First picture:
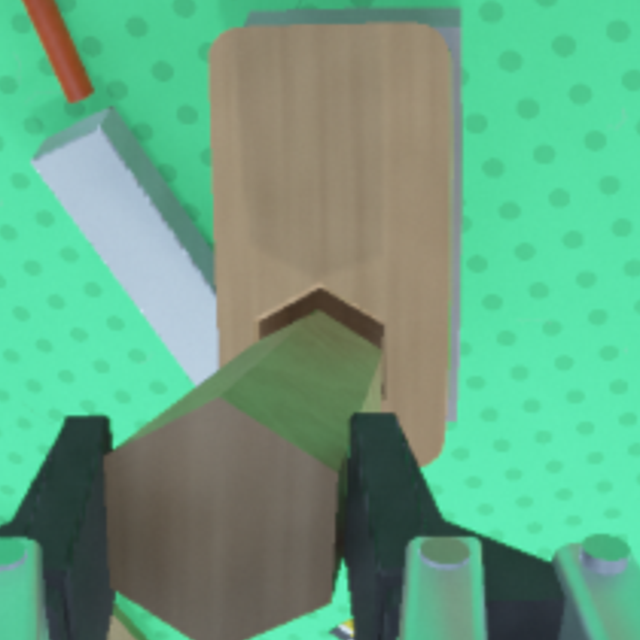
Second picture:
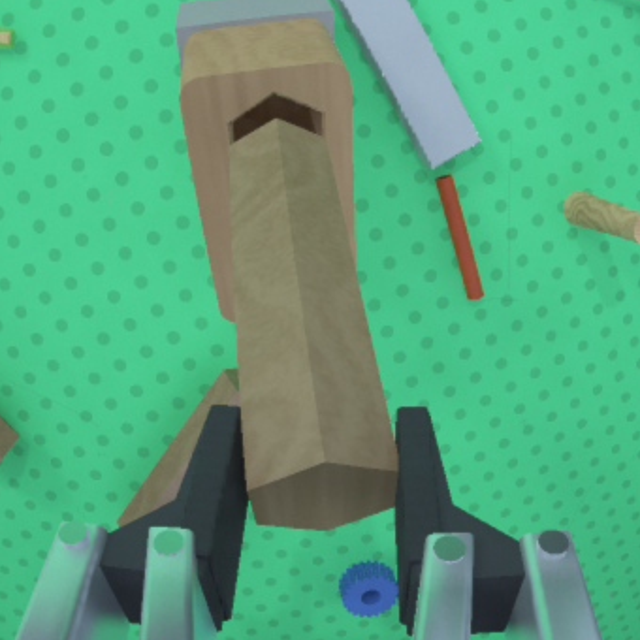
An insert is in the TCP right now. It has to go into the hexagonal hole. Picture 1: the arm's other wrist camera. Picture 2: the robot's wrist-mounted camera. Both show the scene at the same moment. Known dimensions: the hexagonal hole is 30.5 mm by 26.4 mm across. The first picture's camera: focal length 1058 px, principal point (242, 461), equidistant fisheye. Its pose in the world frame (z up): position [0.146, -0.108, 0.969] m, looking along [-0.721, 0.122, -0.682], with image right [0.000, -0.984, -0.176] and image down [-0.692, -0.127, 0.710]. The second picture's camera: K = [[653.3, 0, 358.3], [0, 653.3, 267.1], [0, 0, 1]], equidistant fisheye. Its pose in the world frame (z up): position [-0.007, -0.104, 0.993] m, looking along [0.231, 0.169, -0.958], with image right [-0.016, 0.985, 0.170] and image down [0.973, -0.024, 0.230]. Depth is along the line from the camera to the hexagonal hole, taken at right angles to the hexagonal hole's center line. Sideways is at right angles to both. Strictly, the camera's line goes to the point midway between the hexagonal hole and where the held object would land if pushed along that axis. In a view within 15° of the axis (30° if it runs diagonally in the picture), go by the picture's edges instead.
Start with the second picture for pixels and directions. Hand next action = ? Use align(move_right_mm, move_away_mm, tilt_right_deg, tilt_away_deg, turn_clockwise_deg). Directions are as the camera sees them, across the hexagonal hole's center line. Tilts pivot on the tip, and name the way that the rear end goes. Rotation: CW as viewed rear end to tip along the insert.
align(1.2, 1.6, 2, -6, -2)
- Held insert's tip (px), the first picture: (316, 384)
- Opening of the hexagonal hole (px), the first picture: (320, 358)
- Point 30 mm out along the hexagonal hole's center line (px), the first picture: (297, 397)
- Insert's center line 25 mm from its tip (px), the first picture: (300, 408)
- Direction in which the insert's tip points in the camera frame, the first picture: [0.18, -0.24, 0.96]
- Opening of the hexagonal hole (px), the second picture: (278, 142)
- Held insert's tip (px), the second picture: (278, 164)
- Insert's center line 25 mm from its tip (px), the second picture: (286, 224)
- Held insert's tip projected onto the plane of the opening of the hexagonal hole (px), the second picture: (273, 138)
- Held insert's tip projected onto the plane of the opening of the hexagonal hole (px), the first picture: (326, 365)

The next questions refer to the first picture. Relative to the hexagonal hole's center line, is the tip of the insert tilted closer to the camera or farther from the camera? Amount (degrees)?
6° farther

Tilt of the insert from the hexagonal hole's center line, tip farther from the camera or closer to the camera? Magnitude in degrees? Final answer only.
6° farther
